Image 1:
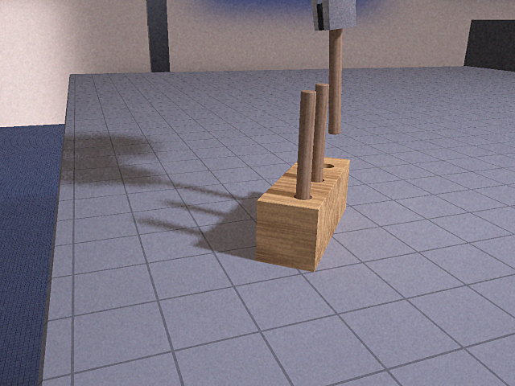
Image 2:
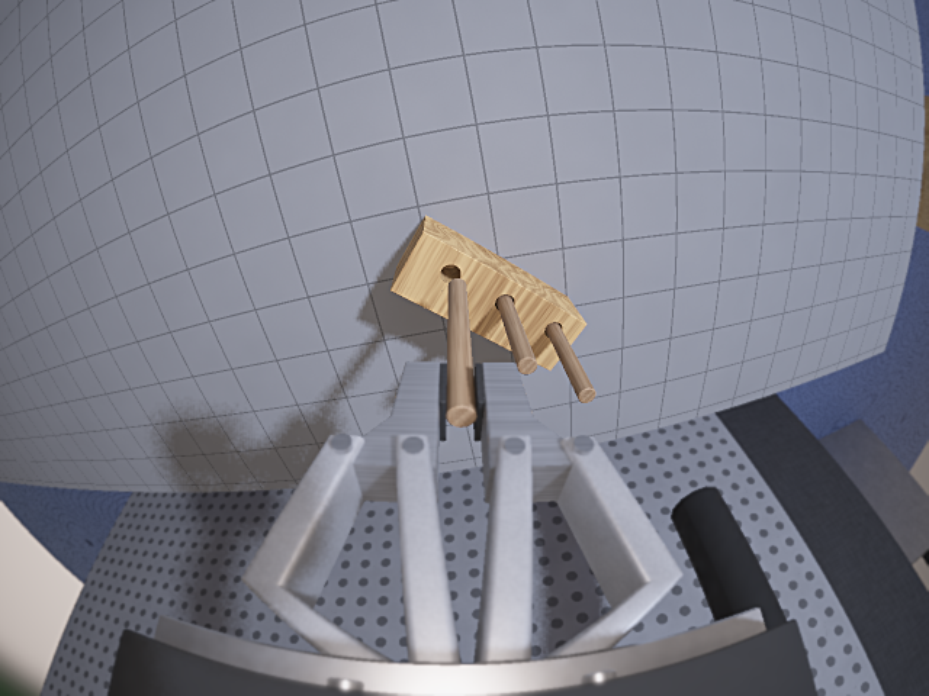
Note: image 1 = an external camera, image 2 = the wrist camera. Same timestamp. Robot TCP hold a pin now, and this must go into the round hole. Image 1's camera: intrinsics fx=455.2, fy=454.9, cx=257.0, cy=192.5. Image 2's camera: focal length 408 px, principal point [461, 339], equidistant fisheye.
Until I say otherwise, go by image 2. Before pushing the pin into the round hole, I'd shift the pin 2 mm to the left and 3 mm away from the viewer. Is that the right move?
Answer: No. Tilt the pin's rear end 2° to the right and 3° toward the viewer, pivoting on its tip. Then make that move, and slide it straight in.
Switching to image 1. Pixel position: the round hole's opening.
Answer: [326, 165]
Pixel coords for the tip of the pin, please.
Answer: [334, 133]
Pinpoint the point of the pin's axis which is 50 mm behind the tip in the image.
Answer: [335, 48]
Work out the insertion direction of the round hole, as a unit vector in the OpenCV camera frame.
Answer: [-0.02, 0.94, 0.35]
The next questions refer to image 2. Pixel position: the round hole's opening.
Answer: [450, 274]
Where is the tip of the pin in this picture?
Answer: [457, 286]
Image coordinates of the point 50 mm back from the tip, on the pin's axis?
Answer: [459, 358]
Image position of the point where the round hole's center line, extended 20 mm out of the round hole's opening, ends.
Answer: [452, 291]
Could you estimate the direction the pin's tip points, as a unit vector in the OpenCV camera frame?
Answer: [-0.02, -0.54, 0.84]
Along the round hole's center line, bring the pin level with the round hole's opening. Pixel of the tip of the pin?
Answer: [455, 268]
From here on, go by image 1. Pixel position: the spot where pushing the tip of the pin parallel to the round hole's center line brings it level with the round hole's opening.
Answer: [332, 166]
